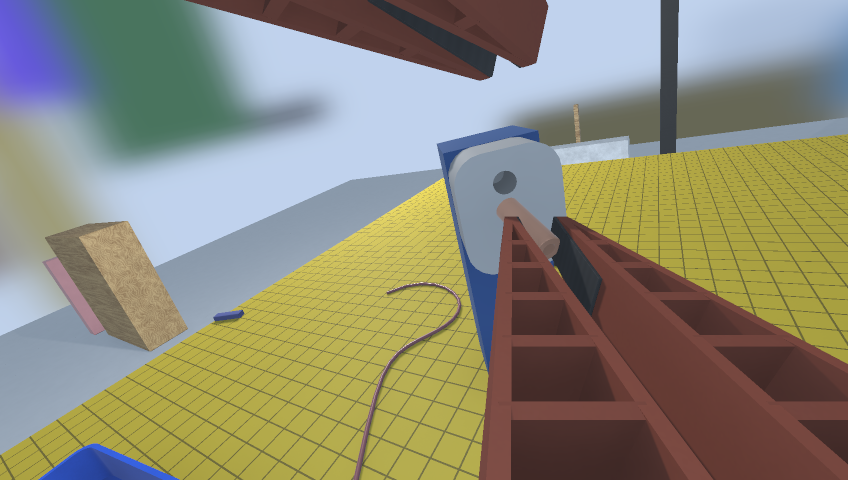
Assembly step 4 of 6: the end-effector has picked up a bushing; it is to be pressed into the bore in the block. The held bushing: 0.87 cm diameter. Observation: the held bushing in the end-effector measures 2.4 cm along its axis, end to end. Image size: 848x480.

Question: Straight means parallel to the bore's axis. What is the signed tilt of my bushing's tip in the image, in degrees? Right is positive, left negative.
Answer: -18°

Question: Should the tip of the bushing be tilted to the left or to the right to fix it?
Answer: The tip should be tilted to the right.

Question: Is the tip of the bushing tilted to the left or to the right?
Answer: The tip is tilted to the left.

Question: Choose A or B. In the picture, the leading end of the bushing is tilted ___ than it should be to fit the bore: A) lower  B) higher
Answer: B

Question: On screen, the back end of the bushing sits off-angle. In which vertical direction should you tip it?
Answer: Up

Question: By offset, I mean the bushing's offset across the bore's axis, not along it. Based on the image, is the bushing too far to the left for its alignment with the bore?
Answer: Yes

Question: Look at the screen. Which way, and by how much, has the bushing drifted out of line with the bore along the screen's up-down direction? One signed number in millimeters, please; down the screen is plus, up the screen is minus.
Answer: +6.8 mm

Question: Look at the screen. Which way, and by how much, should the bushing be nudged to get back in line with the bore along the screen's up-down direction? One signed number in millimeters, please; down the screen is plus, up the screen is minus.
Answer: -6.8 mm
